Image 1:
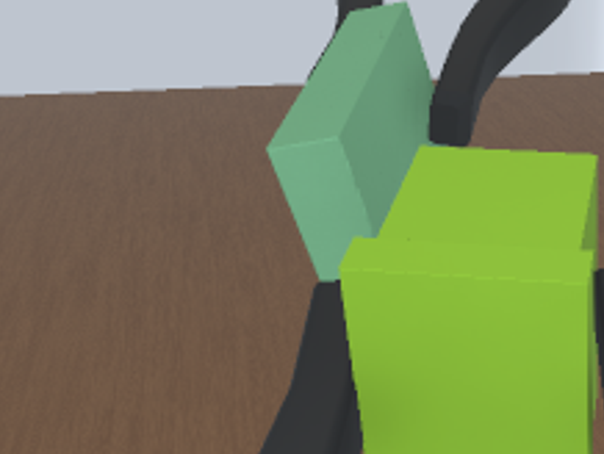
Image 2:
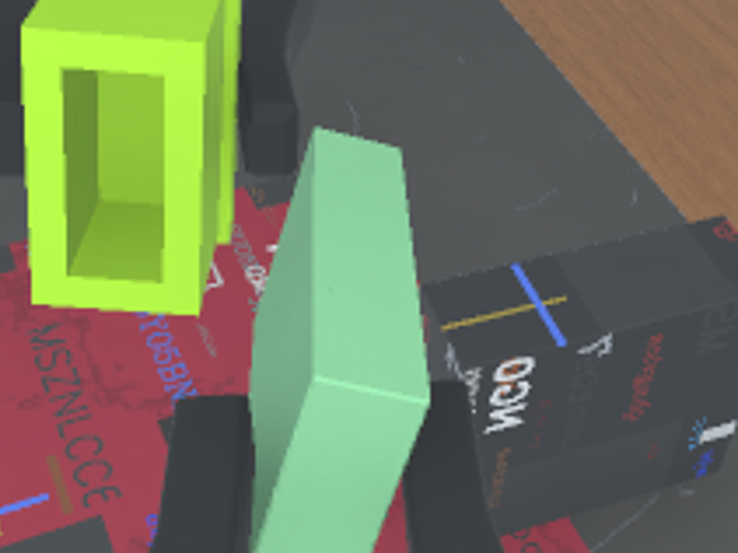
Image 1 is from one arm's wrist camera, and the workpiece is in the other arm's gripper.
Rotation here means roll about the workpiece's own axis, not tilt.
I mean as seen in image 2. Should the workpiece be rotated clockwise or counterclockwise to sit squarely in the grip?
counterclockwise
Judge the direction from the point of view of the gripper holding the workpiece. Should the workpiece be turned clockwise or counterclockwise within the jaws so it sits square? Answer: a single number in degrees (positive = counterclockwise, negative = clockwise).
+19.3
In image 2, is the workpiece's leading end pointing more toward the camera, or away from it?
away
